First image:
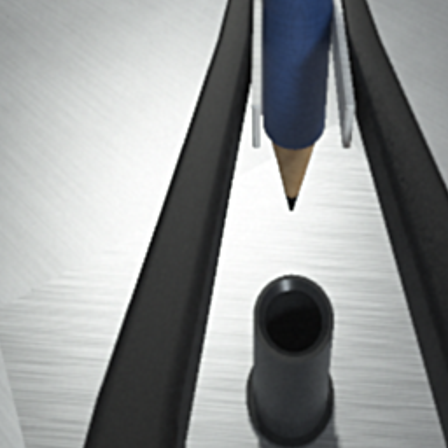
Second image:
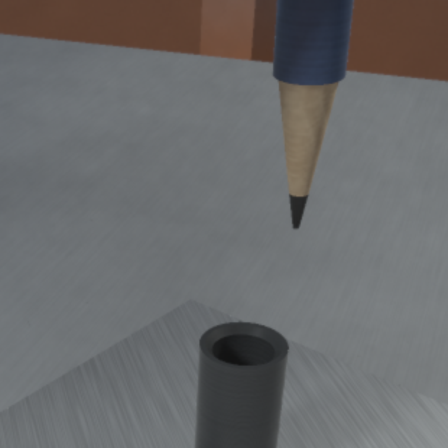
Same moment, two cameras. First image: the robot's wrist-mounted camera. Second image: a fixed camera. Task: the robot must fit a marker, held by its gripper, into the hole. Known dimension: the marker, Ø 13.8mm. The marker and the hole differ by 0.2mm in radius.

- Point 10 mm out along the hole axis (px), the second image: (247, 305)
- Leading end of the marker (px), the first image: (291, 209)
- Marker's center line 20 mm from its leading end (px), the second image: (303, 134)
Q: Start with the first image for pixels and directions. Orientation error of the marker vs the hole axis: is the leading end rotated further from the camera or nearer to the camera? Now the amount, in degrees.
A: 2° further
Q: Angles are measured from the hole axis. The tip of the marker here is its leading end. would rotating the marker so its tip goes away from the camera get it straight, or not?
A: no
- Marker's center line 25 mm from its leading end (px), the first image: (293, 141)
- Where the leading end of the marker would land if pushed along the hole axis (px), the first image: (288, 273)
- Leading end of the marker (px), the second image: (295, 227)
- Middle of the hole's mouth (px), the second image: (243, 344)
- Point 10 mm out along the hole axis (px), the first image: (294, 293)
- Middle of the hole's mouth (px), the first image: (293, 316)
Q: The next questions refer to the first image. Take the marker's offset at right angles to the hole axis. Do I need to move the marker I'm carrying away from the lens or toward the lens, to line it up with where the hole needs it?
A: I need to move it toward the lens.
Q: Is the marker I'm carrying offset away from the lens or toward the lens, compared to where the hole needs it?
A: It's offset away from the lens.
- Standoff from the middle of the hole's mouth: 0.0267 m
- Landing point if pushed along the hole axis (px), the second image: (283, 335)
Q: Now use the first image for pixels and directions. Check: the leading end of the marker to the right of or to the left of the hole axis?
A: Left
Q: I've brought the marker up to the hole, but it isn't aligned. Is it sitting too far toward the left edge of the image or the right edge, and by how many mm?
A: The left edge, 1.6 mm
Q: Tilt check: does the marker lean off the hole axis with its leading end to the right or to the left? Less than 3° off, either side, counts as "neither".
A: neither
